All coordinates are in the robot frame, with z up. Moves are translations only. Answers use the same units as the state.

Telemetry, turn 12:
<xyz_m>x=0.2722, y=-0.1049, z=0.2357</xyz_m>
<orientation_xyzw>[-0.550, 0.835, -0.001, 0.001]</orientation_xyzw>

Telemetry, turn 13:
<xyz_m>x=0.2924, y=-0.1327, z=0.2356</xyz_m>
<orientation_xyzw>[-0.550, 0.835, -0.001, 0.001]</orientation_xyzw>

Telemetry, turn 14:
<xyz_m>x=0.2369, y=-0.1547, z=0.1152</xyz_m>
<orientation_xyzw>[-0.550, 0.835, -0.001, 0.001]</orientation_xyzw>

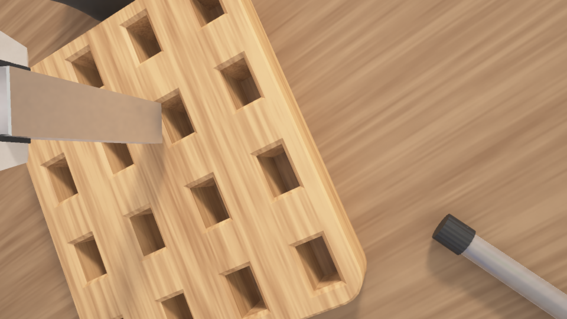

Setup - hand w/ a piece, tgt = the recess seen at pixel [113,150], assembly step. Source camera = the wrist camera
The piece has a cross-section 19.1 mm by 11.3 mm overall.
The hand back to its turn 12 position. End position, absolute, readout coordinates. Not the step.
x=0.2722, y=-0.1049, z=0.2357
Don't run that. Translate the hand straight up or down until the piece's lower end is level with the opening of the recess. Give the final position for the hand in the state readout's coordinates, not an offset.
x=0.2369, y=-0.1547, z=0.1064
